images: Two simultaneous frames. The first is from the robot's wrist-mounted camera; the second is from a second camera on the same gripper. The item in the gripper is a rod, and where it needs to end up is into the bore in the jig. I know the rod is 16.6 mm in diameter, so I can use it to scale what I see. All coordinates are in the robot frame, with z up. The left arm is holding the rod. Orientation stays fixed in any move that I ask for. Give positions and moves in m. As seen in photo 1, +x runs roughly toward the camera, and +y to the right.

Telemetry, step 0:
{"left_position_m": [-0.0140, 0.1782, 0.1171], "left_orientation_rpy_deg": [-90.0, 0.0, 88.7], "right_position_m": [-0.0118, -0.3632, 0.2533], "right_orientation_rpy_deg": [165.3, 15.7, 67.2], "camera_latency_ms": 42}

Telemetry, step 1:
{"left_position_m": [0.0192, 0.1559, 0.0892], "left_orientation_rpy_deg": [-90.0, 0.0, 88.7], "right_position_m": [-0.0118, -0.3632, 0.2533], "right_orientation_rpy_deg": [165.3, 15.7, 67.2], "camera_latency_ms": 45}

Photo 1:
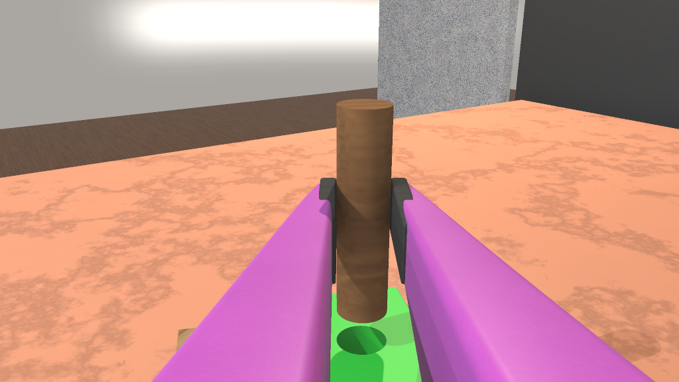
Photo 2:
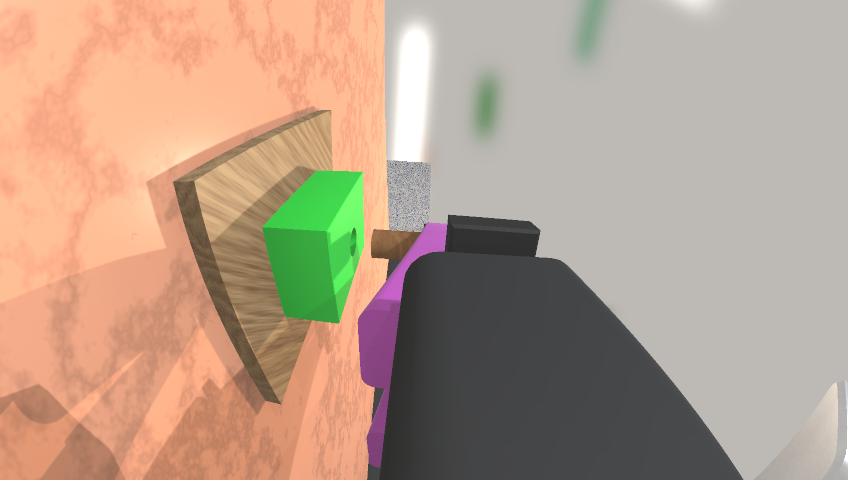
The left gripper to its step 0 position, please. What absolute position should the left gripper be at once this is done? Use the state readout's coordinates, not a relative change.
[-0.0140, 0.1782, 0.1171]

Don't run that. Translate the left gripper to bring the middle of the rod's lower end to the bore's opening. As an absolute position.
[0.0192, 0.1559, 0.0775]

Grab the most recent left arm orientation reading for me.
[-90.0, 0.0, 88.7]
